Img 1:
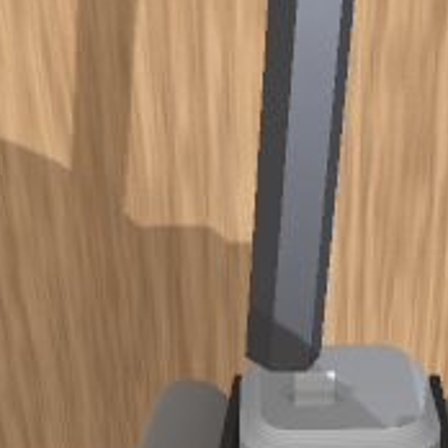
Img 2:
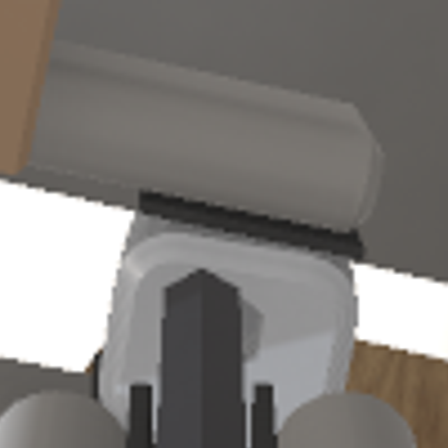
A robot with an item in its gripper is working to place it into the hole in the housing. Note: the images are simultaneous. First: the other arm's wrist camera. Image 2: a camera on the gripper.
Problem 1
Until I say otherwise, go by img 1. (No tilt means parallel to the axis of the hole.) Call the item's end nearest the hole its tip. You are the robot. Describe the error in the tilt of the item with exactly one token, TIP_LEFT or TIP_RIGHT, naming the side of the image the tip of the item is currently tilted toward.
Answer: TIP_LEFT

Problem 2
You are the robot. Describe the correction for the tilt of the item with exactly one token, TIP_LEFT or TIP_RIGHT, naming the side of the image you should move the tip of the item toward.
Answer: TIP_RIGHT

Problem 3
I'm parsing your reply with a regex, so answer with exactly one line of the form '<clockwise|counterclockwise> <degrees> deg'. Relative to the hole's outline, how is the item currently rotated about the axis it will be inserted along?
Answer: counterclockwise 9 deg

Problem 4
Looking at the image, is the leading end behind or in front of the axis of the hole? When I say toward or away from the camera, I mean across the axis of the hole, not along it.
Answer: In front

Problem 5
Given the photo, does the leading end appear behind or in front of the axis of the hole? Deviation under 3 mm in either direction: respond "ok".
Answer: ok

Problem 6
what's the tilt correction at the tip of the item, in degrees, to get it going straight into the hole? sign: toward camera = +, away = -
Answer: -3°

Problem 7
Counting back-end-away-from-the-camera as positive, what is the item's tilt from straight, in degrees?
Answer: 3 degrees

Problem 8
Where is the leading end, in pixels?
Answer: (282, 359)

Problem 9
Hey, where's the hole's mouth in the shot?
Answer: (315, 388)

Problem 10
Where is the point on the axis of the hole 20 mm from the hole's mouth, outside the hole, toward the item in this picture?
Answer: (315, 212)

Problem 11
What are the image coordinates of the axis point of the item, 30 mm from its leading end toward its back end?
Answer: (306, 64)

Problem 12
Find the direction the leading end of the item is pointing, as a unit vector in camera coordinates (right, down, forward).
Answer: [-0.09, 0.90, 0.43]

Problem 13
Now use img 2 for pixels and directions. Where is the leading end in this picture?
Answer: (201, 306)

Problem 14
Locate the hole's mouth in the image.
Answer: (220, 331)

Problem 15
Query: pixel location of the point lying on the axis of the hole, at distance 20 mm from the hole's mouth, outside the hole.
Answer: (216, 400)

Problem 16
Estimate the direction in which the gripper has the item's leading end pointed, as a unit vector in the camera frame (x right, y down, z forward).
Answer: [0.01, -0.42, 0.91]

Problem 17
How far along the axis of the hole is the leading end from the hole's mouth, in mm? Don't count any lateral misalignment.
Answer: 4.8 mm

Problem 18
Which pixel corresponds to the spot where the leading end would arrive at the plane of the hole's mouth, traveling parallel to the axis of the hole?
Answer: (203, 292)

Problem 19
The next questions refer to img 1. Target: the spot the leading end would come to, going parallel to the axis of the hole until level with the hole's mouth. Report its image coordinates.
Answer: (283, 400)

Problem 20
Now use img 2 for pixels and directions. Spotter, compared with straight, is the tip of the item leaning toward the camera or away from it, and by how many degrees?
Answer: Toward the camera, 5°

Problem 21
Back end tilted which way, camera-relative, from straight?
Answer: Away from the camera.
